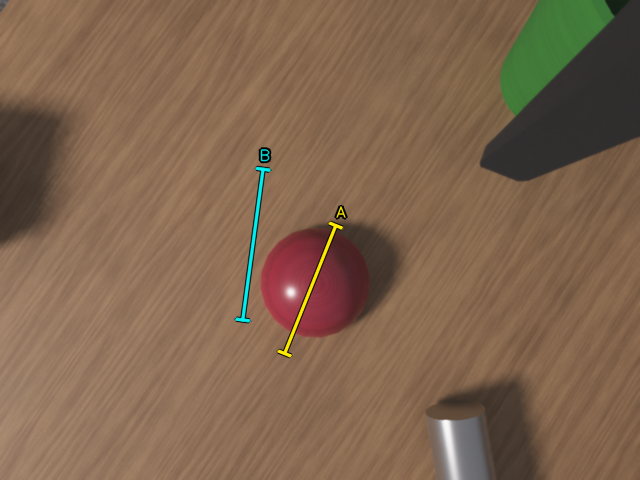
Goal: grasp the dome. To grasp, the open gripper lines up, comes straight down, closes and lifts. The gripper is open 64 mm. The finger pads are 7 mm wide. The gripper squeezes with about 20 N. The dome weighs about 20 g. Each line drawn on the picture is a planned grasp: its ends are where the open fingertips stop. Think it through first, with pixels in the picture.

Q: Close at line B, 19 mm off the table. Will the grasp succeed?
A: Open fingertips: (242, 319) and (263, 169)
Way in: clear.
Between the pads: nothing. They close 9 mm to the side of it.
Answer: No.
